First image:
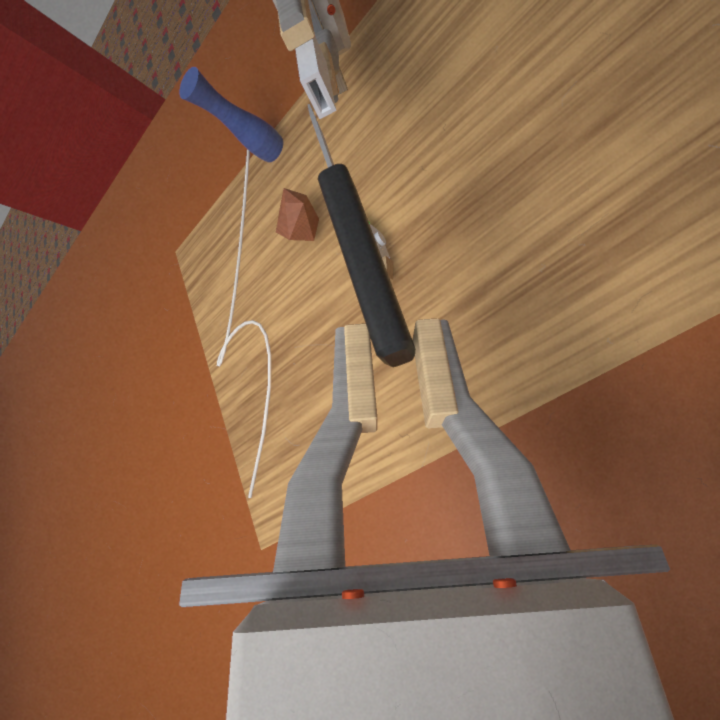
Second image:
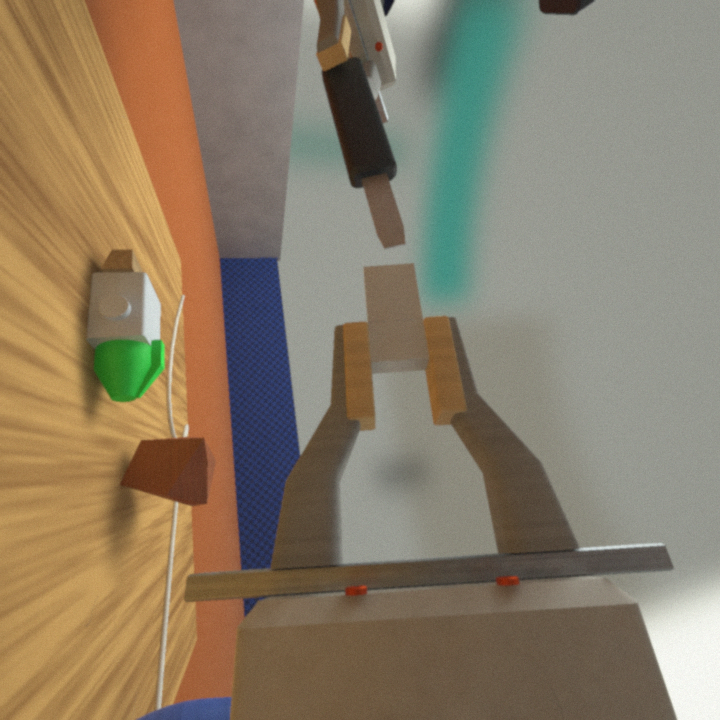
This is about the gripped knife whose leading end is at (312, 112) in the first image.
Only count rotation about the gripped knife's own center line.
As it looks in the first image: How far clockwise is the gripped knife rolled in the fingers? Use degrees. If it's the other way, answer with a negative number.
-15.1
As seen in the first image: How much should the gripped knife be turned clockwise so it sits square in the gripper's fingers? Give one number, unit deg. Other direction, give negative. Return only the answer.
15.1
